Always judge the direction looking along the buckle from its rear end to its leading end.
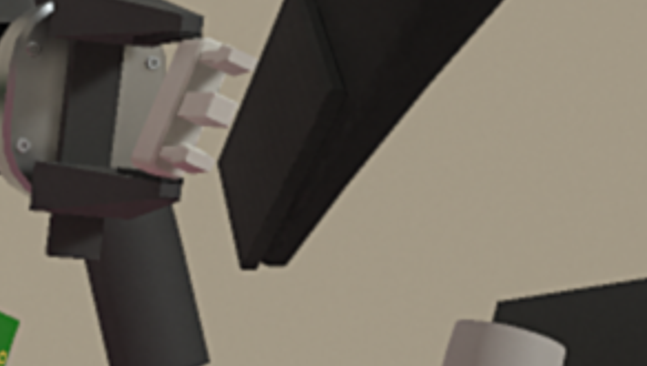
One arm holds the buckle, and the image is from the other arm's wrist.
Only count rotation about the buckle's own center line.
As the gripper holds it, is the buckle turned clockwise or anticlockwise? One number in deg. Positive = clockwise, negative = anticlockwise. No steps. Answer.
-17

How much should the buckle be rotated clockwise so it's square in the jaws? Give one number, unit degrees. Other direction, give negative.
17
